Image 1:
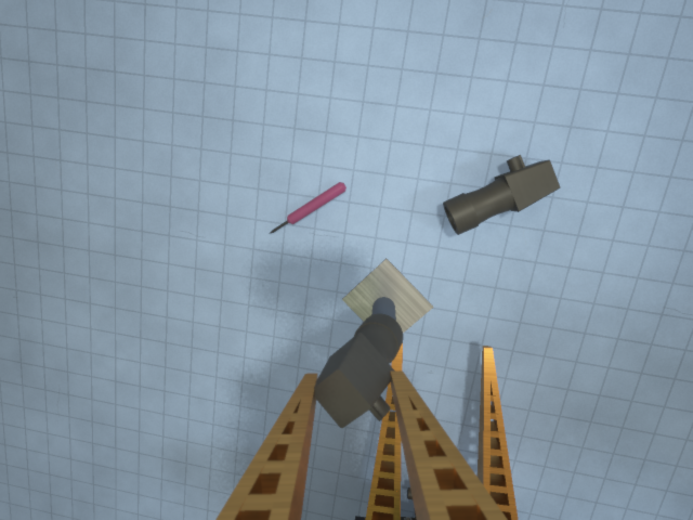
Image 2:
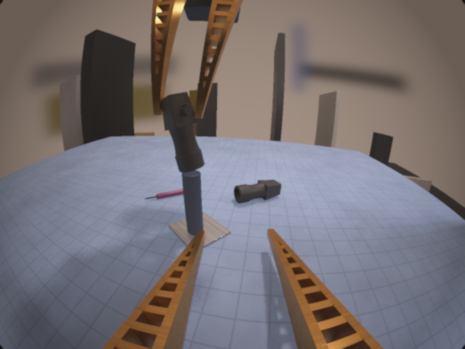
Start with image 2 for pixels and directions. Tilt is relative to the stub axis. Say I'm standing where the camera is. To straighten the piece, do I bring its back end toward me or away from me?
Toward
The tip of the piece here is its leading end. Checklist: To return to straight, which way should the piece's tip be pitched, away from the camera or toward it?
The tip should be pitched 3° away from the camera.
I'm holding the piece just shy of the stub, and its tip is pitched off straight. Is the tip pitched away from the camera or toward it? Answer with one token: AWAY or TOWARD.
TOWARD
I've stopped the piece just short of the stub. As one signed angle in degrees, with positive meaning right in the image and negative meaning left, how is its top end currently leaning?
-13°
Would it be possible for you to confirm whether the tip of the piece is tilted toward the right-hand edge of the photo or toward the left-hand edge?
It is tilted toward the right-hand edge.
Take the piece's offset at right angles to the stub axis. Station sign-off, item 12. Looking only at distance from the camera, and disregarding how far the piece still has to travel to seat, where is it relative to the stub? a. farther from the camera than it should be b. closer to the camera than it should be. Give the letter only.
a
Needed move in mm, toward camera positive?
5.5 mm
